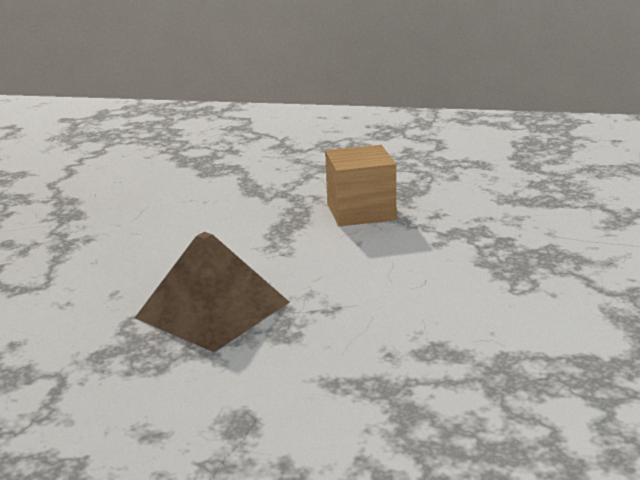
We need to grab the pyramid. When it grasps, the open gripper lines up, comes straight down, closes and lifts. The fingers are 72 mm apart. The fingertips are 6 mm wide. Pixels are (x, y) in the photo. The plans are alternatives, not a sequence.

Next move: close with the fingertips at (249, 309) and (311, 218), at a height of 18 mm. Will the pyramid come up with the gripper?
No

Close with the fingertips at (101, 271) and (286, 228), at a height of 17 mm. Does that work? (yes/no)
no
